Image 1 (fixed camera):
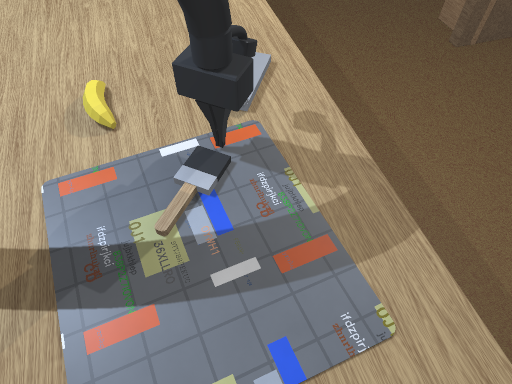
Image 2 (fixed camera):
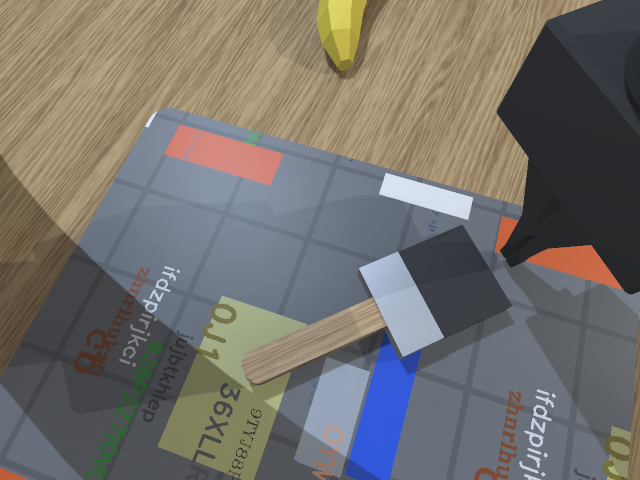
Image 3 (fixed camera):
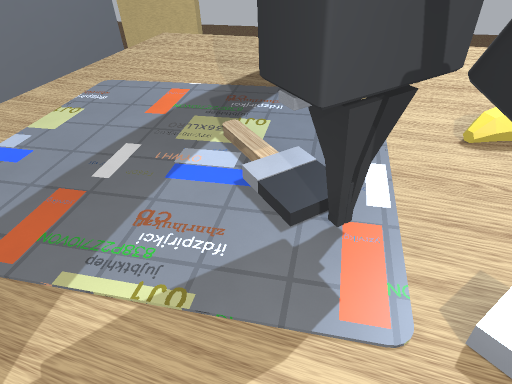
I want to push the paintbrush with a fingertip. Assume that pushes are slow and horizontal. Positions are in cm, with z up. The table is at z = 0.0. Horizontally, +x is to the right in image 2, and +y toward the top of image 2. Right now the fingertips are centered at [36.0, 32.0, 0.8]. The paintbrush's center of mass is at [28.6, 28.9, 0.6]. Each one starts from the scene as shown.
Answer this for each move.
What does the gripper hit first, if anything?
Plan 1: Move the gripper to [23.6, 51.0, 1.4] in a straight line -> The banana
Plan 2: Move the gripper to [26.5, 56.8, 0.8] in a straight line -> The banana
